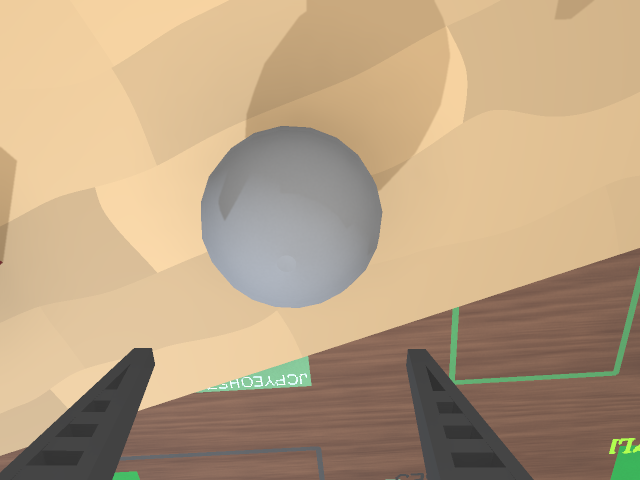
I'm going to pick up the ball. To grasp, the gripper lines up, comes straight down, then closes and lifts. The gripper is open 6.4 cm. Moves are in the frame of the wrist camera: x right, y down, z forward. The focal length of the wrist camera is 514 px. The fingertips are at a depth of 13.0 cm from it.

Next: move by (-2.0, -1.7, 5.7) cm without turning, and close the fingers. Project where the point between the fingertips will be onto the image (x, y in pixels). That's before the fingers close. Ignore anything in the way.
(237, 273)

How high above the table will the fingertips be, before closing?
1.9 cm

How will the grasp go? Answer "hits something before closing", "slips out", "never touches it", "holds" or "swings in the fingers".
hits something before closing
